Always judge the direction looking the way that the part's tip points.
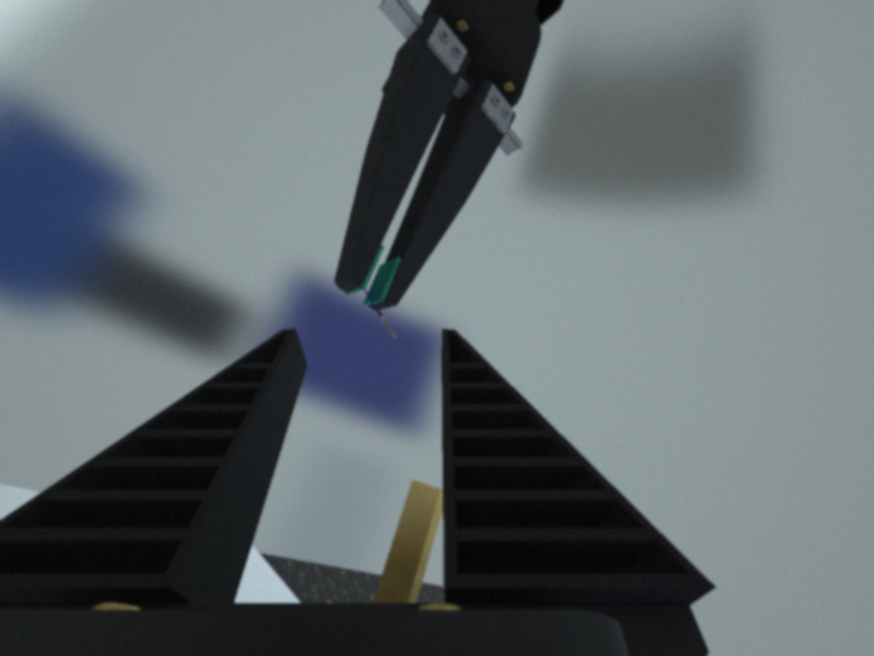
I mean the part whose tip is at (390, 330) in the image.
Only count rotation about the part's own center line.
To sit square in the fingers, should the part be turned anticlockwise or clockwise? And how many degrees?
22.7° clockwise

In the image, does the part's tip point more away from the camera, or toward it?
Toward
